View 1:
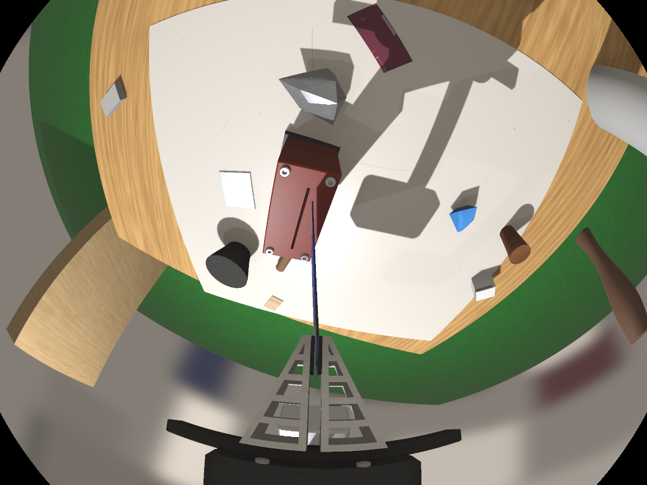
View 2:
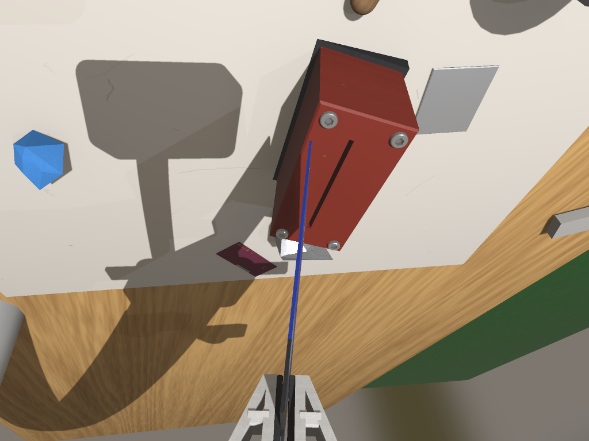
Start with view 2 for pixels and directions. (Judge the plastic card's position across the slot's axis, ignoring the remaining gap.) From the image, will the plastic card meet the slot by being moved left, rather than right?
No
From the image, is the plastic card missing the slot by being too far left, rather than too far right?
Yes
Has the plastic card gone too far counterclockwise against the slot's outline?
Yes
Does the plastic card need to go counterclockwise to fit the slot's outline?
No
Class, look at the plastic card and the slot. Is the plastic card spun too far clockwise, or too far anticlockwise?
anticlockwise
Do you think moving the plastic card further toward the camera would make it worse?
Yes
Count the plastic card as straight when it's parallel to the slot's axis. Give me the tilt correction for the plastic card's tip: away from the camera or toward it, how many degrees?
Away from the camera, 3°
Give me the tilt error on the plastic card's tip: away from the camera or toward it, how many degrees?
Toward the camera, 3°
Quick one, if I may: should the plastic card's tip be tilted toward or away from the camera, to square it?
Away
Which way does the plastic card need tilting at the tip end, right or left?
Left
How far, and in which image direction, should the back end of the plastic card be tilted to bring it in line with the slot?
2° to the right
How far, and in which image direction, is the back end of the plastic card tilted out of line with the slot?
2° to the left
